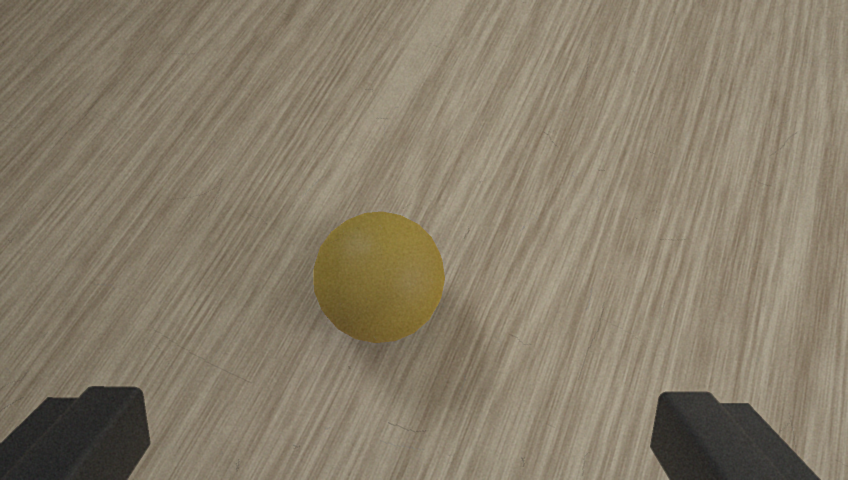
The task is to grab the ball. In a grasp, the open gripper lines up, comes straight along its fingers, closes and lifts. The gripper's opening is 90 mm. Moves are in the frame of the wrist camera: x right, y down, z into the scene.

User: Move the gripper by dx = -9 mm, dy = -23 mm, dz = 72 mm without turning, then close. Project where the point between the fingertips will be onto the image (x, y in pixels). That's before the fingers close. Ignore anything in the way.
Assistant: [380, 270]

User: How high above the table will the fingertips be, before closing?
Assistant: 14 mm

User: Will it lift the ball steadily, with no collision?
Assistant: Yes.

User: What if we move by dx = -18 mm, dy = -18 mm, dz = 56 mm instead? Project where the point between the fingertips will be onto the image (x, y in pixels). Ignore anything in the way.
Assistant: [344, 291]

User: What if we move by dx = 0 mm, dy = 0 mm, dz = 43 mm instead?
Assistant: [409, 366]
